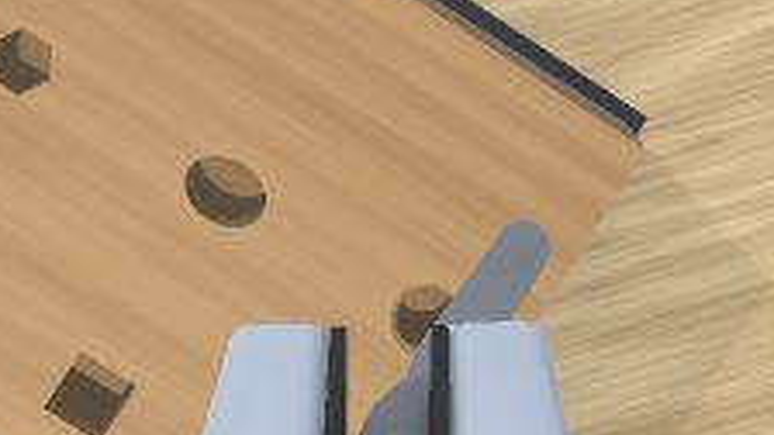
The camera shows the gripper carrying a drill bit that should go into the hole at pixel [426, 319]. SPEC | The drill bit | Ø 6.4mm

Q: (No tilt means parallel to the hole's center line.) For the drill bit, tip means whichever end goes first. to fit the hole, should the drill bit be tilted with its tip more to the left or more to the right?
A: left

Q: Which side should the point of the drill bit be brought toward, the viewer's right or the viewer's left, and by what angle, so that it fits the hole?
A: The viewer's left, 18.3°

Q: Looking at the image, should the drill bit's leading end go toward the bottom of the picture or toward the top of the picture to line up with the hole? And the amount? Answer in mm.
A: 12.6 mm down

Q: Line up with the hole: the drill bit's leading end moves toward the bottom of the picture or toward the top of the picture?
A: Down

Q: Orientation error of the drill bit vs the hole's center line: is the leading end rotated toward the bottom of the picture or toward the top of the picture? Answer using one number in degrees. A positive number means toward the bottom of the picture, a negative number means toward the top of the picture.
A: -6.6
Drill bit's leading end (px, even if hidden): [525, 244]
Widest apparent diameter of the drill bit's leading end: 44 px
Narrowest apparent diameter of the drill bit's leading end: 40 px
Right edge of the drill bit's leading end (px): [546, 246]
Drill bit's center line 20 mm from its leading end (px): [480, 311]
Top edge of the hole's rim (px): [427, 287]
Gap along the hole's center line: 15.1 mm
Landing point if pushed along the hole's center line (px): [516, 215]
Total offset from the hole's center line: 16.8 mm
